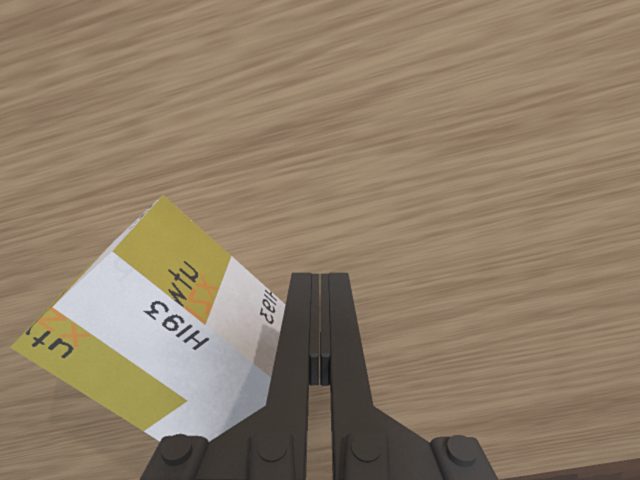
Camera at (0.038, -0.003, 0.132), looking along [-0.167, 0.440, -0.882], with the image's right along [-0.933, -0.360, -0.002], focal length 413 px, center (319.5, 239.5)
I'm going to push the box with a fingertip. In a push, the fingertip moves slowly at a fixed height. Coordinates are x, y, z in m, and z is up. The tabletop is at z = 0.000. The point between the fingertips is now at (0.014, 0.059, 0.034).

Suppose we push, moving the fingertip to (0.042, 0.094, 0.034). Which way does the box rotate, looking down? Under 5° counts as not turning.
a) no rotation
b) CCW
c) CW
a
